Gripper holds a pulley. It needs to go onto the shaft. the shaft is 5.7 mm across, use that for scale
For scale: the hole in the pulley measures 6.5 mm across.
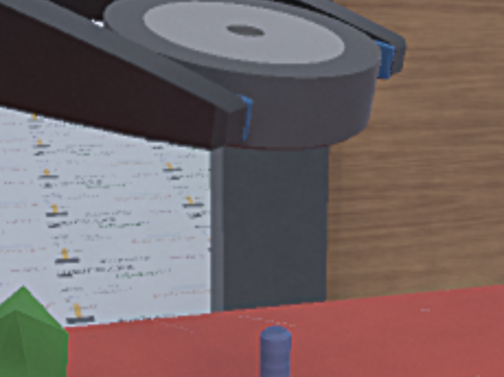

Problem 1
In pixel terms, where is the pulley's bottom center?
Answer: (235, 99)
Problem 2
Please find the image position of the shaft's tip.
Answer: (275, 329)
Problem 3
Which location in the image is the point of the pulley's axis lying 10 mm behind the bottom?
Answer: (243, 43)
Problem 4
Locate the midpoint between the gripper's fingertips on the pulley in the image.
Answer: (327, 89)
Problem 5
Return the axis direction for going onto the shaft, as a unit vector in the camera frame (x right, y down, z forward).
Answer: [-0.03, 0.96, 0.27]
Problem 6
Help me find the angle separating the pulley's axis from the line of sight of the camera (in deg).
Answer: 71 deg
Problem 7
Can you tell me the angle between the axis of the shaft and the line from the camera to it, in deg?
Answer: 66 deg
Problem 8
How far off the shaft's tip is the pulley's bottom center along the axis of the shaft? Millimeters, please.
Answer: 44 mm
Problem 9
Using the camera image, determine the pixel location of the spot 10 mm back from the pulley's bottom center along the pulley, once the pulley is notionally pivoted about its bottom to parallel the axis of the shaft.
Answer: (235, 41)
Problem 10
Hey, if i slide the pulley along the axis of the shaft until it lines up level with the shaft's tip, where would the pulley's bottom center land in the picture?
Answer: (235, 336)
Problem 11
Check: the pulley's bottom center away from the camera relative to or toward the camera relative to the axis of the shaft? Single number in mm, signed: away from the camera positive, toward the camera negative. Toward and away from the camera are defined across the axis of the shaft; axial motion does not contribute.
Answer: -3
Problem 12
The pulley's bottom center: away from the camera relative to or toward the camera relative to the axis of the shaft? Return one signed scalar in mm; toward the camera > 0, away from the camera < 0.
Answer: 3
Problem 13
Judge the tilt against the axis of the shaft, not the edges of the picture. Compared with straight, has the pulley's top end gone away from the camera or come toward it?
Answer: Toward
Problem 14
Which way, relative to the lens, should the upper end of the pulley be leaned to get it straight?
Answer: Away from the lens
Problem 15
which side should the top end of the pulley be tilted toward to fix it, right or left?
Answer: left
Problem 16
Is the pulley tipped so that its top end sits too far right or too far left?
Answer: right
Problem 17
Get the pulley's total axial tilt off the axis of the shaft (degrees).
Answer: 10 deg
